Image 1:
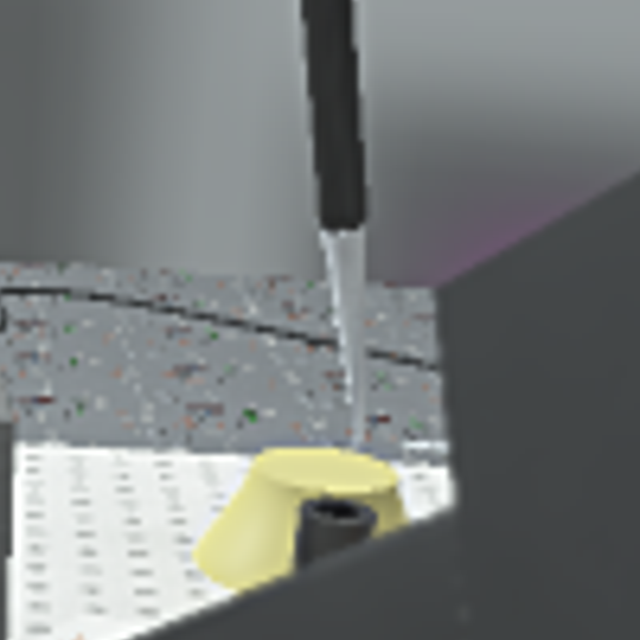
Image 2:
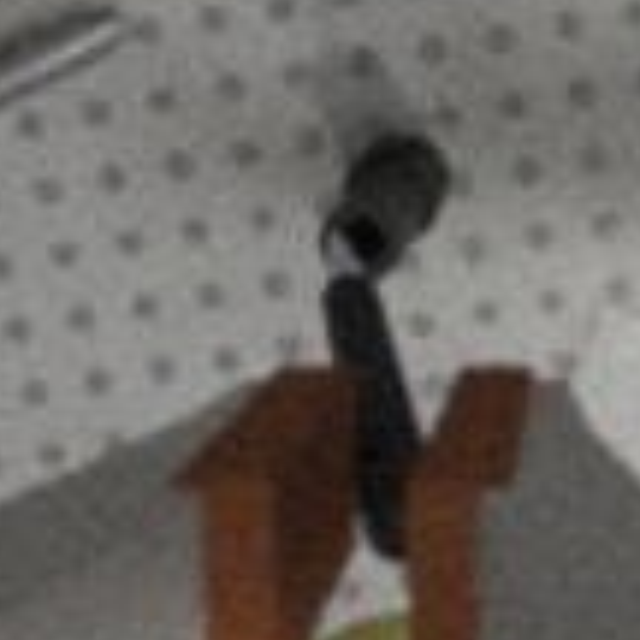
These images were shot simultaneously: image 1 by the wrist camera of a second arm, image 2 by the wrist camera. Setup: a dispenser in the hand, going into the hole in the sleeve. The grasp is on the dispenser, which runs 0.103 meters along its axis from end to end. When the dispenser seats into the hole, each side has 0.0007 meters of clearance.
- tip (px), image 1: [360, 443]
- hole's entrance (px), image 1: [338, 510]
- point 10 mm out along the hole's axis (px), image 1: [347, 450]
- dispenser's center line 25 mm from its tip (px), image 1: [348, 277]
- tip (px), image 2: [334, 235]
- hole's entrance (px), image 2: [361, 242]
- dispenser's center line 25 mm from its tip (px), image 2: [346, 283]
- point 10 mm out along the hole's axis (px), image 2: [351, 257]
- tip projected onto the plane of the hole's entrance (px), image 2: [348, 217]
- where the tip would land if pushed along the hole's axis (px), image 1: [349, 518]

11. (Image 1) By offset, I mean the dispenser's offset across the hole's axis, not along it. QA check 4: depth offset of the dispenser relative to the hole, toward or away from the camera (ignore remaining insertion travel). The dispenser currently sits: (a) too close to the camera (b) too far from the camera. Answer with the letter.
a

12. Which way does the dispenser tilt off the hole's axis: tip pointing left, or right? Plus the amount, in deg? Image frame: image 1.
12.7° right

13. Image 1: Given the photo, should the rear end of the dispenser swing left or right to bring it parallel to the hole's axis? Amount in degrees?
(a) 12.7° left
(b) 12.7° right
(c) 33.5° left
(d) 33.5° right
b

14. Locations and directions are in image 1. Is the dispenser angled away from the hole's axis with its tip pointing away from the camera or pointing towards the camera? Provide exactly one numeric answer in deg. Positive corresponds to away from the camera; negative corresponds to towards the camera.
-1.1

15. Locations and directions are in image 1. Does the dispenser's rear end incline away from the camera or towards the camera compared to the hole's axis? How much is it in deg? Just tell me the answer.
1.1° away
